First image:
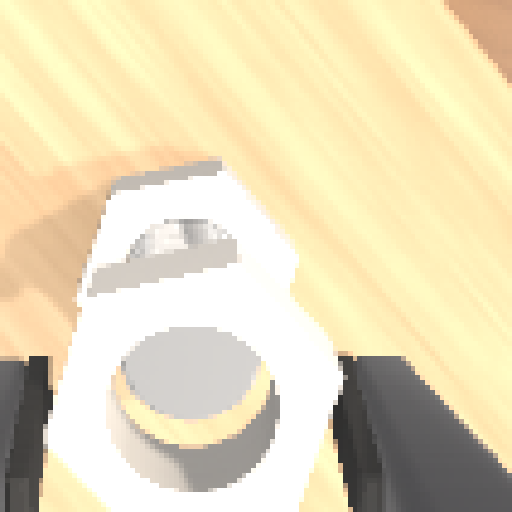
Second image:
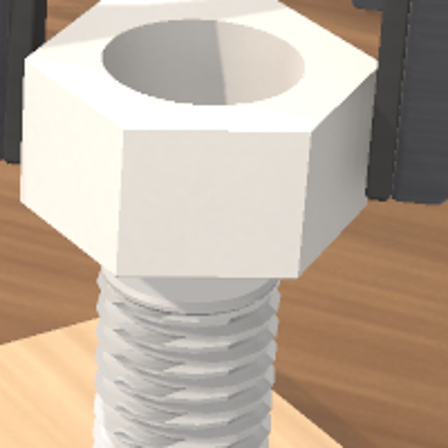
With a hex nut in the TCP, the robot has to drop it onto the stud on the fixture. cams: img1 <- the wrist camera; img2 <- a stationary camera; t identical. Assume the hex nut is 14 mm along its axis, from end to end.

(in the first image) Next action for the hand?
It's lined up and straight, so slide it straight on.
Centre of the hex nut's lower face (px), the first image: (192, 369)
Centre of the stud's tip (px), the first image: (191, 354)
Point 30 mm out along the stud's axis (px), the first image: (196, 448)
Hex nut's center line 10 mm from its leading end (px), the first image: (192, 398)
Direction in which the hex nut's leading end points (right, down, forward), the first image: [0.03, -0.26, 0.96]
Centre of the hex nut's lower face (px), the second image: (193, 206)
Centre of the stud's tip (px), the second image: (190, 260)
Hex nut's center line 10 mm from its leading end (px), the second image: (200, 100)
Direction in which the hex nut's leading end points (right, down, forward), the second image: [-0.01, 0.87, 0.49]
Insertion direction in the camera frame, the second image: [0.00, 0.87, 0.49]
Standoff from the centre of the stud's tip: 5 mm
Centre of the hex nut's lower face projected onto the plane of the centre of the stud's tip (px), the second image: (190, 260)
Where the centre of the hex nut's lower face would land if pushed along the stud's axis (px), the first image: (191, 355)
